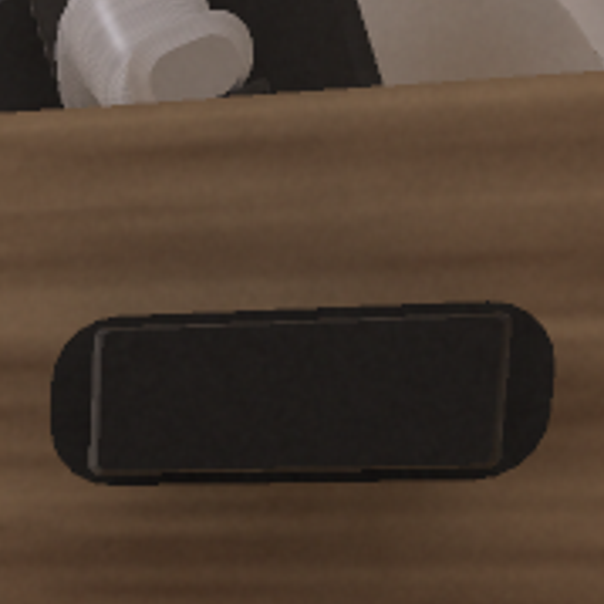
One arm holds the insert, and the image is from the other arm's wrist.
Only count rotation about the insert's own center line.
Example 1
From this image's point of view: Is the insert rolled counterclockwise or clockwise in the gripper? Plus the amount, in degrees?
20° clockwise
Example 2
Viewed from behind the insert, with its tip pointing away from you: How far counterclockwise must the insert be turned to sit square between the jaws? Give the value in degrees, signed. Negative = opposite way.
-20
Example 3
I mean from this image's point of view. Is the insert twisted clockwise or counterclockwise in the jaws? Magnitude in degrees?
20° clockwise
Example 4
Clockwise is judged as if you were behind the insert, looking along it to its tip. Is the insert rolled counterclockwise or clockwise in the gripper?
Counterclockwise
